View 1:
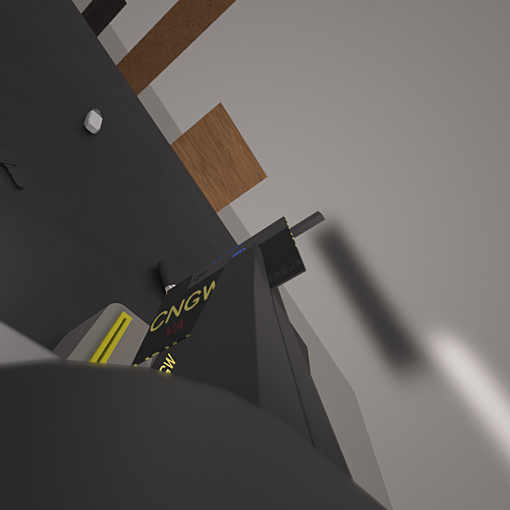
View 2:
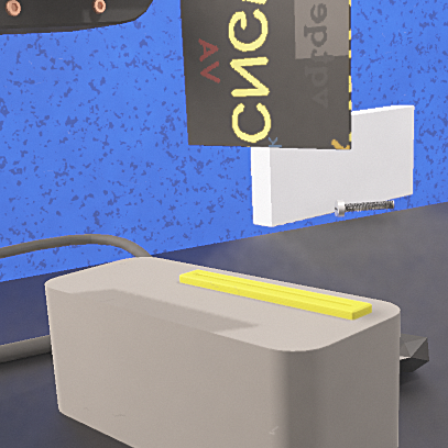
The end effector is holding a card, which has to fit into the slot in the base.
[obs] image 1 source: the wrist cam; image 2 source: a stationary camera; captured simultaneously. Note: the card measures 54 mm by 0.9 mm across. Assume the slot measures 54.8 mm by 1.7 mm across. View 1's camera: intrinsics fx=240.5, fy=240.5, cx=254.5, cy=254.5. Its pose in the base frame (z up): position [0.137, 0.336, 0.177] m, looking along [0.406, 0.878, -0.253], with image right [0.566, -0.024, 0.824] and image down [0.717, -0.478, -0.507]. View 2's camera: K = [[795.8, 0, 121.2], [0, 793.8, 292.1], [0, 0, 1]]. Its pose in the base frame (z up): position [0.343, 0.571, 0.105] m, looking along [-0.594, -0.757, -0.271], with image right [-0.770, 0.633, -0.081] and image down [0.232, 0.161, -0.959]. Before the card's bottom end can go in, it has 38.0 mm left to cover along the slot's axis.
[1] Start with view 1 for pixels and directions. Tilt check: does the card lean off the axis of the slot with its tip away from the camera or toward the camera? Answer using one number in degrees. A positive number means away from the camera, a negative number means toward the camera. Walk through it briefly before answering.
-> Tip at [152, 322]
50 mm back along its center line: [227, 276]
If it were straight, that would be at [227, 276]
The difference has a component of 0.0 px away from the camera
At about 0.83 px/mm, that's 0.0 / 0.83 = 0.0 mm
Its rear end leans asin(0.0 / 50) = 0° that way
Answer: 0
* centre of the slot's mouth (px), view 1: [104, 351]
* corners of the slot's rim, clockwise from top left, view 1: [124, 317], [126, 319], [76, 399], [73, 398]
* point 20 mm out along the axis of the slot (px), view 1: [129, 336]
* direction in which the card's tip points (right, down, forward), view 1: [-0.82, 0.51, 0.25]
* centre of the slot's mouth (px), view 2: [266, 287]
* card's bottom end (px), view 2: [261, 147]
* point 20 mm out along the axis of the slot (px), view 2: [264, 215]
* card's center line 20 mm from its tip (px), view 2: [259, 67]
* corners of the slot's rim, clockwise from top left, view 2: [195, 274], [199, 273], [351, 303], [347, 305]
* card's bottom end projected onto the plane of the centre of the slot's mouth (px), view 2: [266, 287]
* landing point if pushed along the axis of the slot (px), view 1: [104, 351]
